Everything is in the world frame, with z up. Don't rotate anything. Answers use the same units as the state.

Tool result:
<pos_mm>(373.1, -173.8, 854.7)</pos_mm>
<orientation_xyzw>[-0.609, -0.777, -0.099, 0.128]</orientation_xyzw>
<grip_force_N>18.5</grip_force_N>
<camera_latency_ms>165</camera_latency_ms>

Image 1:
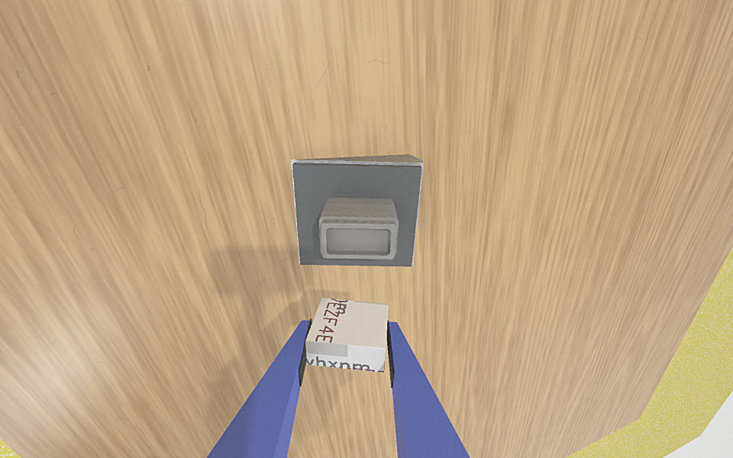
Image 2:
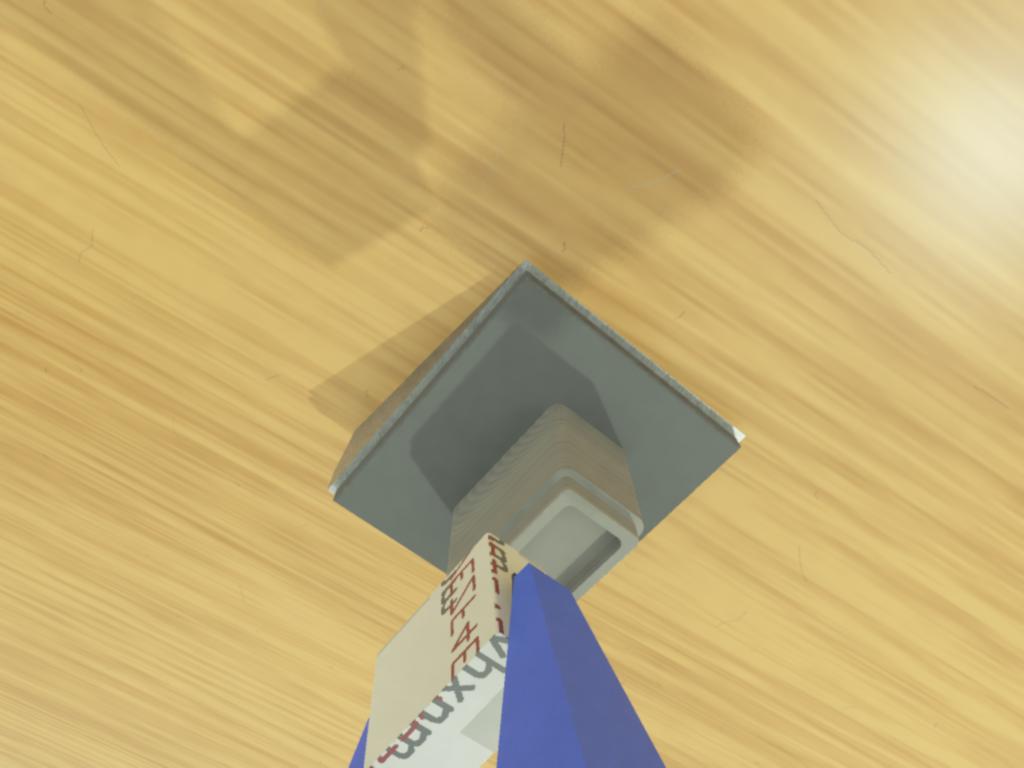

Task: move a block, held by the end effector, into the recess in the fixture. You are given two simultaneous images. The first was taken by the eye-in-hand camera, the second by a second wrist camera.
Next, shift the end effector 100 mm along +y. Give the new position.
(373.1, -73.8, 854.7)

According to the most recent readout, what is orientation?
[-0.609, -0.777, -0.099, 0.128]
